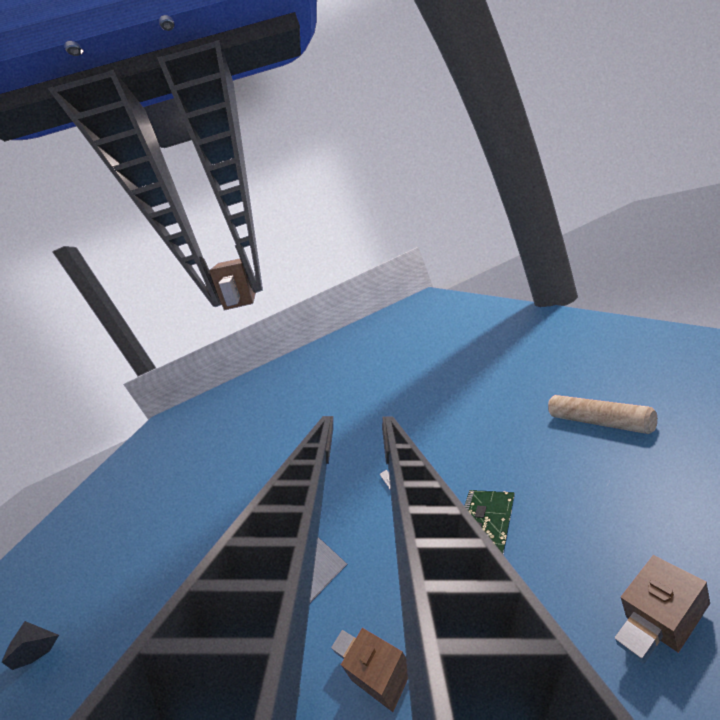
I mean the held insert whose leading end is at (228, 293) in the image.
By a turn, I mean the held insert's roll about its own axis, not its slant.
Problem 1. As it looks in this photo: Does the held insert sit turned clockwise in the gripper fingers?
Yes
